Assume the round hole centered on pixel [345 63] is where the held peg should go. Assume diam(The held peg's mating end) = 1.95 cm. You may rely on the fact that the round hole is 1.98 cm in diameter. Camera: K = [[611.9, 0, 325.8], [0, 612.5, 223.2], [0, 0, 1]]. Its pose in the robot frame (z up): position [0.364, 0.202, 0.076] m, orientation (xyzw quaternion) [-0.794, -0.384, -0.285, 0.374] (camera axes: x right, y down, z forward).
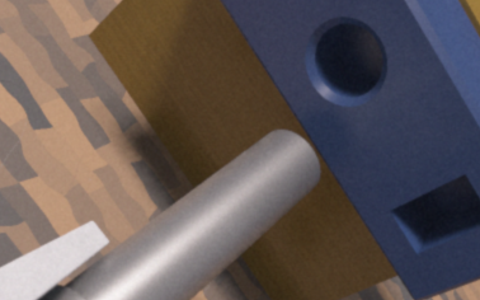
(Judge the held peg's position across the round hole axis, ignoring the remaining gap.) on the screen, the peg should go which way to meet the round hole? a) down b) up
b
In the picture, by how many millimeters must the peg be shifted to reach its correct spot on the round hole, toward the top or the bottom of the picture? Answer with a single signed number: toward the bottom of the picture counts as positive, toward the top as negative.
-26.0 mm
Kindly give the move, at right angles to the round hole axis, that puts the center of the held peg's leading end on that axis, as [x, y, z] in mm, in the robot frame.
[-14.2, 0.0, 24.6]
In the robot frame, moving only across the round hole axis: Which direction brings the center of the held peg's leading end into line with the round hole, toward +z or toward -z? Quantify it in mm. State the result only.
24.6 mm +z
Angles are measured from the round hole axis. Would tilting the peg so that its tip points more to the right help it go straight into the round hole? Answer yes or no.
no
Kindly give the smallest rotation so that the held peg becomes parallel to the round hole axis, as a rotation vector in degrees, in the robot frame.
[-13, 0, -3]
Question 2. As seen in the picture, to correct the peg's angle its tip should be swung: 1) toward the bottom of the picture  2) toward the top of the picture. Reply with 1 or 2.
1
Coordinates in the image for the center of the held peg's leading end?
x=291, y=161
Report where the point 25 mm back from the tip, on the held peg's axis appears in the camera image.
x=234, y=207
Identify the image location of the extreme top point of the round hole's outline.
x=345, y=24
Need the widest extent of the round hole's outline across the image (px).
75
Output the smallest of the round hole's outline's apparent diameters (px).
67
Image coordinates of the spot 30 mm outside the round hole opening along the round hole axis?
x=296, y=90
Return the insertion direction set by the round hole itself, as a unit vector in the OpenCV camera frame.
[0.40, -0.42, 0.81]
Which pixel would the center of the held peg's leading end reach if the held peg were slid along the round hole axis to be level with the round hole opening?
x=307, y=148
